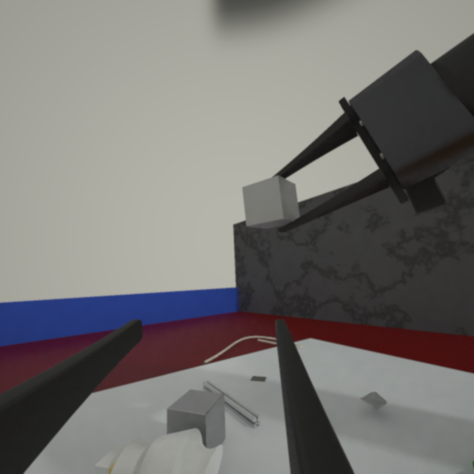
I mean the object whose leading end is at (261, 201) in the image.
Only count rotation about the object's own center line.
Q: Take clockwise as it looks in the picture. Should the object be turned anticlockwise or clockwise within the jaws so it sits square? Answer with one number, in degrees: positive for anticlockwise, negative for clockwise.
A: 18
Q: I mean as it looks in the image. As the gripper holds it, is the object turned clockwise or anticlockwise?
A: clockwise
